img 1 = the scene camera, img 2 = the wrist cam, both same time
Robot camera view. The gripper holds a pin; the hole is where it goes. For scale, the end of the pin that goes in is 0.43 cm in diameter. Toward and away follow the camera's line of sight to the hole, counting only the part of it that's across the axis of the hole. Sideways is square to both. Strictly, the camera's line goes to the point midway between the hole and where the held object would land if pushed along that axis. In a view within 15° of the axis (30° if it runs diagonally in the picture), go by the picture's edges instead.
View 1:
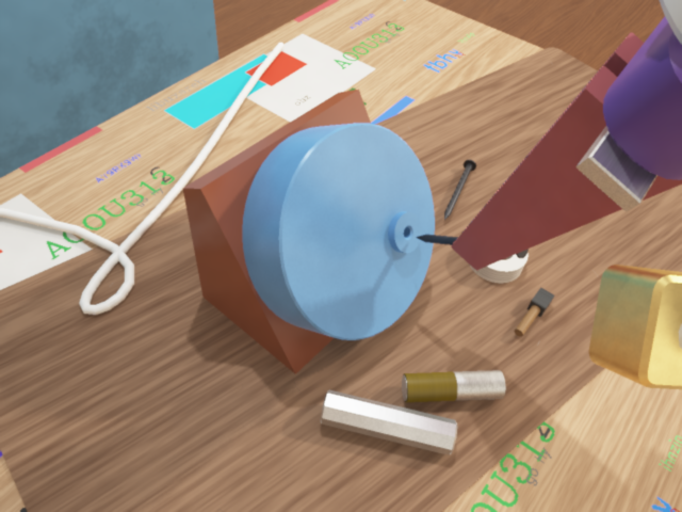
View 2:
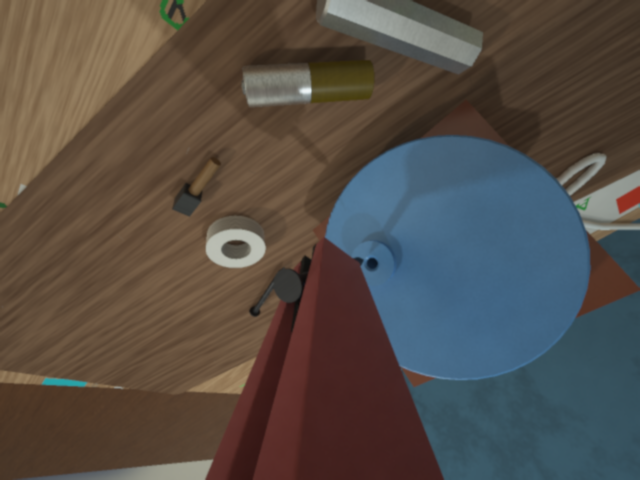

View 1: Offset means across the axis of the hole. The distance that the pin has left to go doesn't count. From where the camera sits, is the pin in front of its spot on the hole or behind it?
behind
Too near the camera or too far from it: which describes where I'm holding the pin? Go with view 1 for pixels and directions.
Too far from it.
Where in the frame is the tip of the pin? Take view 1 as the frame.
[416, 237]
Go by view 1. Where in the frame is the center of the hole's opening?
[408, 232]
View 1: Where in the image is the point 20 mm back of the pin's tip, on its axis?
[448, 240]
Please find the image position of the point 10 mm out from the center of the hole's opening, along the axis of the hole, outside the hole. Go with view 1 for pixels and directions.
[423, 234]
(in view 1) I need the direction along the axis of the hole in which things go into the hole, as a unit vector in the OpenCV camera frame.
[-0.67, -0.10, 0.73]
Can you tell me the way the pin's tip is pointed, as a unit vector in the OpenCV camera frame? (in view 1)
[-0.67, -0.10, 0.73]
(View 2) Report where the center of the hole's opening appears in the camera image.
[371, 263]
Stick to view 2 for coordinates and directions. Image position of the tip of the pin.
[363, 259]
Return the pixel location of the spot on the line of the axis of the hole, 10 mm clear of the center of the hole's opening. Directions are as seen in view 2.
[364, 266]
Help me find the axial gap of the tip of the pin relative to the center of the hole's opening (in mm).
3 mm
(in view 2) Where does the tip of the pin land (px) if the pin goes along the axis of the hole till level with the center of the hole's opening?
[365, 259]
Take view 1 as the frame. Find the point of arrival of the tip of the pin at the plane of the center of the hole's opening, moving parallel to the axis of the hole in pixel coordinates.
[411, 236]
